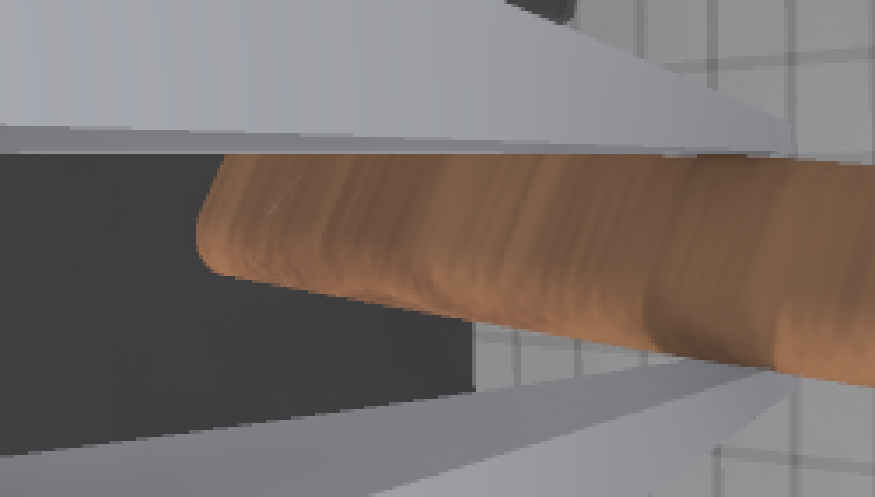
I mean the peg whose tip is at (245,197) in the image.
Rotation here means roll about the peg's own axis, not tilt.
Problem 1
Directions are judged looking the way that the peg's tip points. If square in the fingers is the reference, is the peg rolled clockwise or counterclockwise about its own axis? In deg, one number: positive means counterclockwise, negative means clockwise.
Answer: -28
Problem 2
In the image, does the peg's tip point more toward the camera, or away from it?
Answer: away
